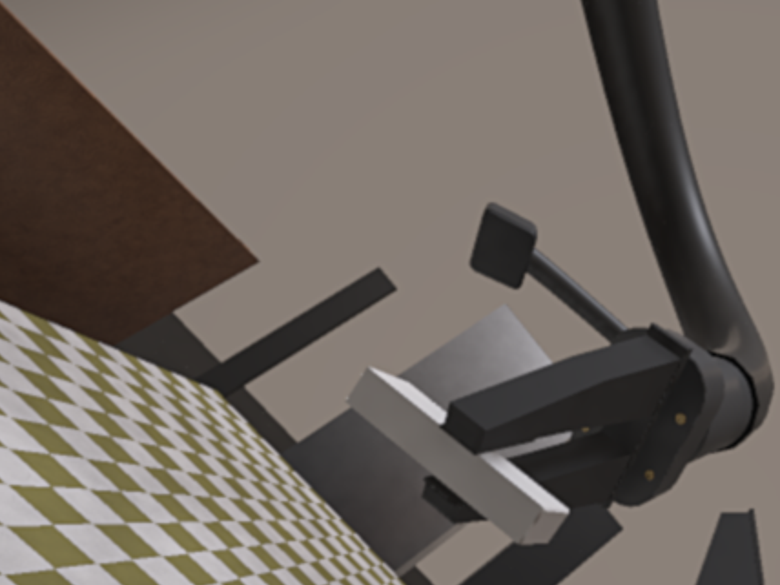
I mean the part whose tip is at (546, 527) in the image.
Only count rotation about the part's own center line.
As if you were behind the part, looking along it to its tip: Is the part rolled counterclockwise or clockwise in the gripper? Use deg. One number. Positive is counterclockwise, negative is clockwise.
22.7
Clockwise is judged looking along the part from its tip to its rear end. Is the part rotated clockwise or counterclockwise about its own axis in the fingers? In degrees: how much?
22.7° clockwise
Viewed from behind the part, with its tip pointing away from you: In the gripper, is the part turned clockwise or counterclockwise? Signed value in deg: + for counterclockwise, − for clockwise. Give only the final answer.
22.7
